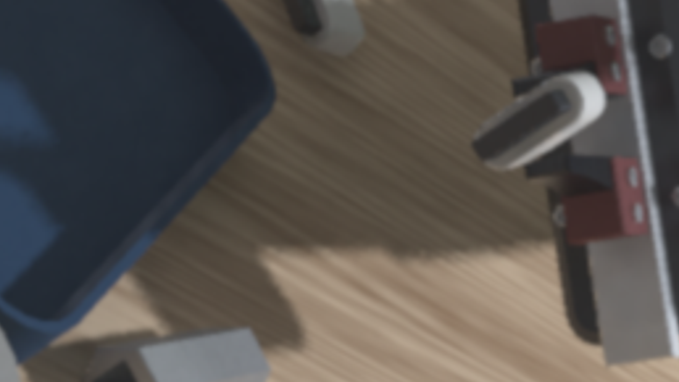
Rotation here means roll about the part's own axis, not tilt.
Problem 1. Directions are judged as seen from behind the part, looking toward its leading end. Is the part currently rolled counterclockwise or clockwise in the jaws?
clockwise
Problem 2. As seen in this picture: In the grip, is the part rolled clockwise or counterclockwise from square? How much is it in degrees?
counterclockwise, 21°
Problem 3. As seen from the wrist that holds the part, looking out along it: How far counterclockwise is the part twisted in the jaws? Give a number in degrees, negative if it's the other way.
-21
